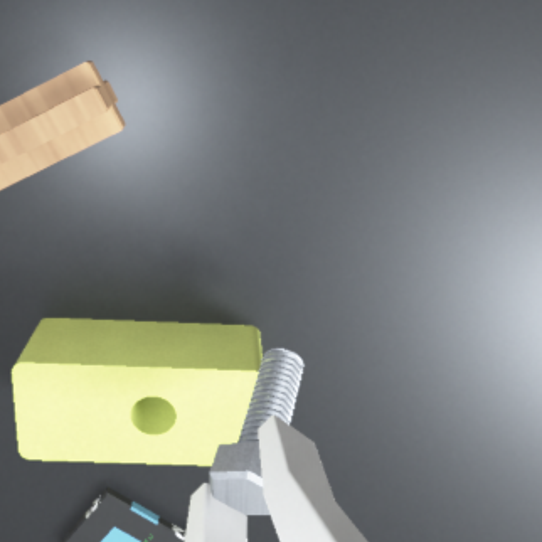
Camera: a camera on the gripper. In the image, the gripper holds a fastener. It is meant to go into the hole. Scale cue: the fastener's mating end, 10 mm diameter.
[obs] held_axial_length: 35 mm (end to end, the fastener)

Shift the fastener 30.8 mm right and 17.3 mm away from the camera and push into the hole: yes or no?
No. That move goes the wrong way. Swing the fastener's tail end 15 degrees right and 23 degrees towards the camera, pivoting on its tip. Shift the fastener 30.8 mm left and 17.3 mm away from the camera. Then push it straight in.
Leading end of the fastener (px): (283, 360)
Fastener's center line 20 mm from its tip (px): (263, 433)
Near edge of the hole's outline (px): (153, 396)
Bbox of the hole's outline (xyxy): [130, 396, 176, 435]
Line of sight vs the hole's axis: 35 degrees
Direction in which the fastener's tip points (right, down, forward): [0.26, -0.69, 0.68]
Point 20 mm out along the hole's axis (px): (144, 469)
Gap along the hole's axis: 2.3 mm
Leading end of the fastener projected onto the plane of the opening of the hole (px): (282, 355)
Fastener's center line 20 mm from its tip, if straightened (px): (291, 409)
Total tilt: 28 degrees
